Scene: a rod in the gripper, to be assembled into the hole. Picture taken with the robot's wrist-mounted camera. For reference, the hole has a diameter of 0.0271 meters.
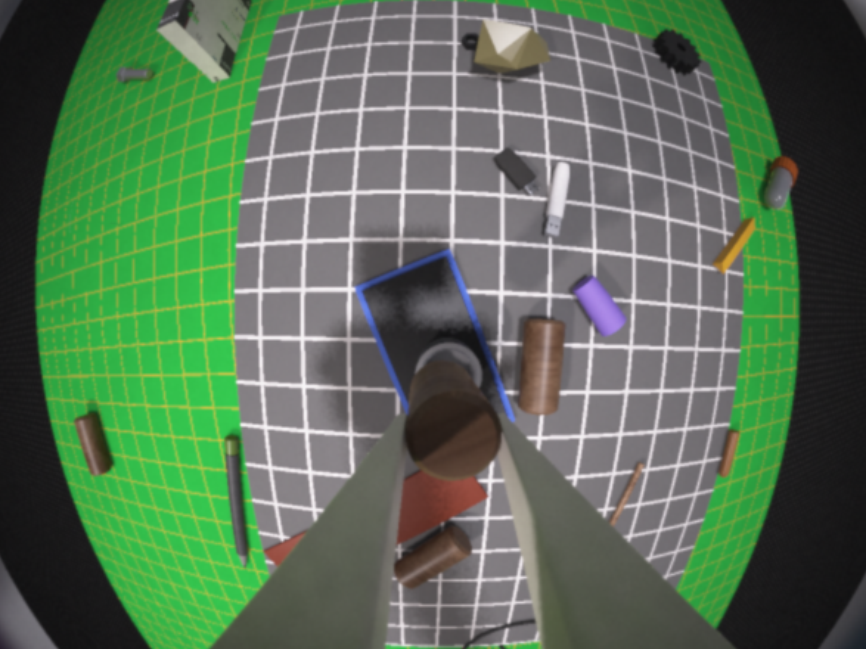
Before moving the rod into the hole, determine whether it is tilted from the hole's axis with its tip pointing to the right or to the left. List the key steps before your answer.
Tip at (441, 390)
50 mm back along its center line: (453, 433)
If it were straight, that would be at (444, 433)
The difference has a component of 8.4 px to the right
At about 3.7 px/mm, that's 8.4 / 3.7 = 2.3 mm
Its back end leans asin(2.3 / 50) = 3° that way, so its tip points to the left
Answer: left
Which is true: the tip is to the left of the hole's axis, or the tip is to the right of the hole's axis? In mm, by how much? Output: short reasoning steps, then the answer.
Tip at (441, 390), hole at (448, 376)
Gap along the axis ≈ 41.7 mm
Pushed straight in, it lands at (440, 371)
Its miss has a component of 8.5 px to the left
Scale that way ≈ 1.93 px/mm
Offset = 8.5 / 1.93 = 4.4 mm
Answer: left, 4.4 mm
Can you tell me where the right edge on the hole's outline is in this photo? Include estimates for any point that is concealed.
(474, 376)
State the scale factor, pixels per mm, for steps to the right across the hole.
1.9
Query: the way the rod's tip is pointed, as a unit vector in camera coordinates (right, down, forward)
[-0.05, -0.11, 0.99]
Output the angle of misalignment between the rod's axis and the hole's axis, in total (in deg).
3 deg
